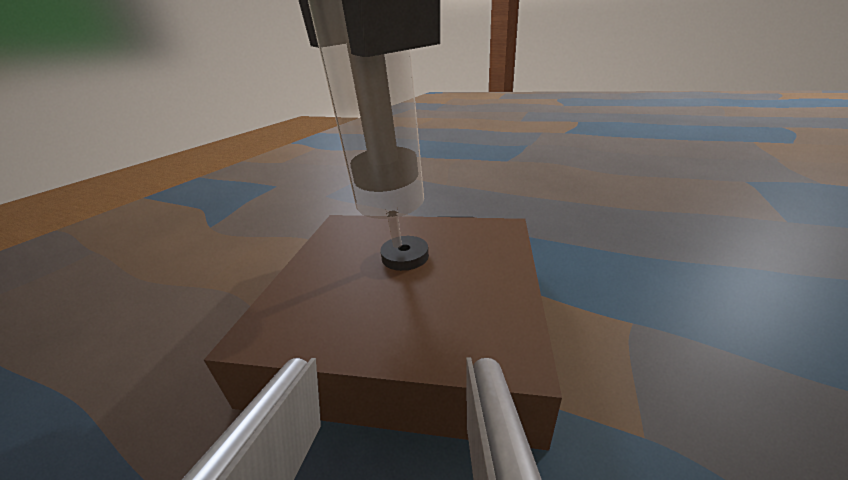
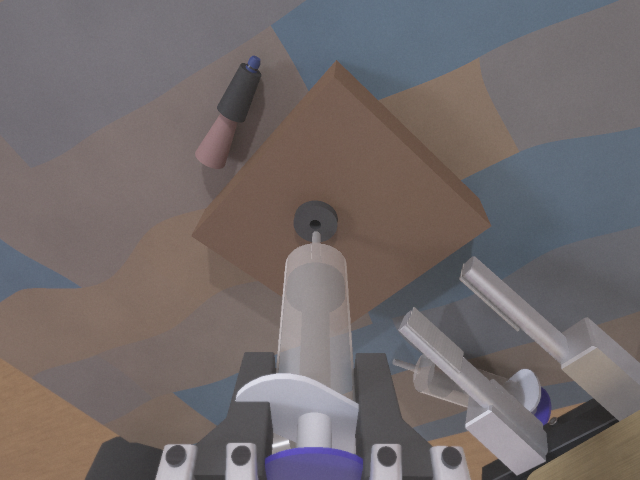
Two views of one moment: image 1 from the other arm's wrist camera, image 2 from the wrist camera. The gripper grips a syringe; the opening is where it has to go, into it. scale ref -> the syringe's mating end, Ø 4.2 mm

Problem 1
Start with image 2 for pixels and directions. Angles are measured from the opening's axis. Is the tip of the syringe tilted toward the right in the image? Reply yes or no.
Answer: no

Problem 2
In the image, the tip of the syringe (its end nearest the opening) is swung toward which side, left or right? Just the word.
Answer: left

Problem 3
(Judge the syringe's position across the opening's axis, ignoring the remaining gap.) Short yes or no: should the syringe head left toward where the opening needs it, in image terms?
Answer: Yes

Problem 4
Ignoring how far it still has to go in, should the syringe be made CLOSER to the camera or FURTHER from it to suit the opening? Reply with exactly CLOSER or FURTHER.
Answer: CLOSER

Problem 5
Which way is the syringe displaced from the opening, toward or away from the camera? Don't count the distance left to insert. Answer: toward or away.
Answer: away

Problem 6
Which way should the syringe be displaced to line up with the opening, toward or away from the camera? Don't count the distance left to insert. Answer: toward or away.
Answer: toward

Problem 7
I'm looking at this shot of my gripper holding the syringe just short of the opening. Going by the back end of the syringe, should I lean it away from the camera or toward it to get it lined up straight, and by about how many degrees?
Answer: Toward the camera, 3°
